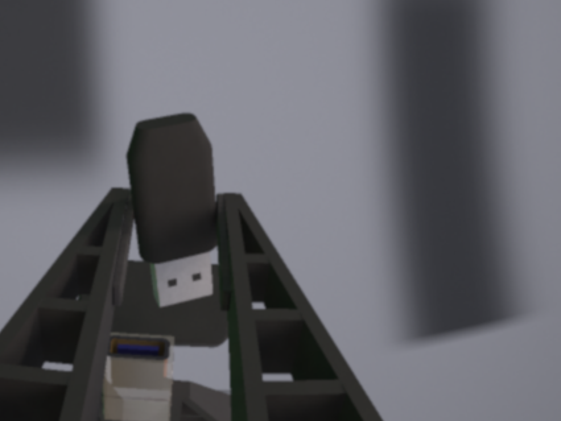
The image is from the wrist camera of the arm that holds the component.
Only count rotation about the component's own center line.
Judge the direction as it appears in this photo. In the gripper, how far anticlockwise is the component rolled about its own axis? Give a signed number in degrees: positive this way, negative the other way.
18

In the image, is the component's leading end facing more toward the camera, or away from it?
Away
